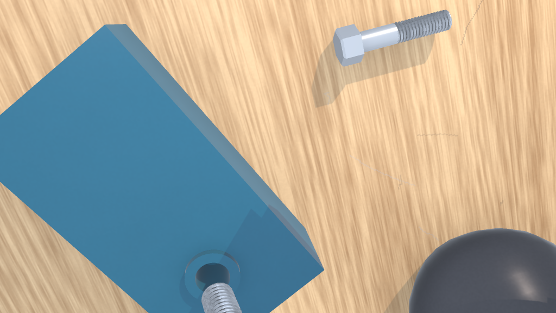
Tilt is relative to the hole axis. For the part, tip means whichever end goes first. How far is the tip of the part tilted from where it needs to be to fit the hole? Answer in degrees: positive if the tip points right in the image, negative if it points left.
-10°
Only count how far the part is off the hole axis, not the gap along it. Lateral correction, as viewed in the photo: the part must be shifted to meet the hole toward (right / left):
Left
